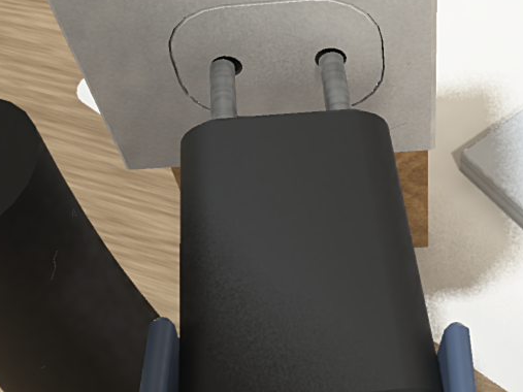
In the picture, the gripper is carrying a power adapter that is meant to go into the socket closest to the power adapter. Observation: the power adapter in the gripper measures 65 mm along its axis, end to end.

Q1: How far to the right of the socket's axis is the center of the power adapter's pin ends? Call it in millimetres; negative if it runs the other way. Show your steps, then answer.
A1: Leading end at x=276, y=62, socket at x=278, y=62
Gap along the axis ≈ 3.7 mm
Pushed straight in, it lands at x=277, y=46
Its miss has a component of 1.8 px to the left
Scale that way ≈ 5.58 px/mm
Offset = 1.8 / 5.58 = 0.3 mm
So: -0.3
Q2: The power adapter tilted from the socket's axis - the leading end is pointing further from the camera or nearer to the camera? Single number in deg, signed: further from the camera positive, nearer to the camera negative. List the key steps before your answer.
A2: If it were straight, the power adapter would be seen about 47° from end-on
It's seen about 47° from end-on
Its rear end leans 47 - 47 = 0°
So: 0
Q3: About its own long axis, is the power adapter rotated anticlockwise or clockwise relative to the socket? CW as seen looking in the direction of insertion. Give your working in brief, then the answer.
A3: Across its leading end, its midline runs from x=209, y=66 to x=342, y=57
Matched to the socket, that would run from x=210, y=72 to x=342, y=52
So it's rolled about 7° clockwise
So: clockwise
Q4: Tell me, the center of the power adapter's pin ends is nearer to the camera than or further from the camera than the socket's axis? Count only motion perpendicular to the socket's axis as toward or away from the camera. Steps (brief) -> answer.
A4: Leading end at x=276, y=62, socket at x=278, y=62
Gap along the axis ≈ 3.7 mm
Pushed straight in, it lands at x=277, y=46
Its miss has a component of 15.9 px nearer to the camera
Scale that way ≈ 3.81 px/mm
Offset = 15.9 / 3.81 = 4.2 mm
So: nearer
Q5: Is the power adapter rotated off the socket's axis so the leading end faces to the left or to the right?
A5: left
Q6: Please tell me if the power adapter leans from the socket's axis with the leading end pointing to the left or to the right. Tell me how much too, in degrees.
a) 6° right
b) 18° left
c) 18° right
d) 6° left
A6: d
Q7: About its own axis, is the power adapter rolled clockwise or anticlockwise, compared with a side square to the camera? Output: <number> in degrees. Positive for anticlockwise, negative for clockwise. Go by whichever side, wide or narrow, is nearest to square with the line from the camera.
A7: -3
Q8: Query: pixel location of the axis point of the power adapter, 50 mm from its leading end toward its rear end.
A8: x=303, y=333
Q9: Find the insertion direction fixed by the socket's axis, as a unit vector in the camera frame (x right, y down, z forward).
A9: [-0.01, -0.75, 0.66]
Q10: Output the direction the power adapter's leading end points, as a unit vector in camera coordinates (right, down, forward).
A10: [-0.11, -0.74, 0.66]
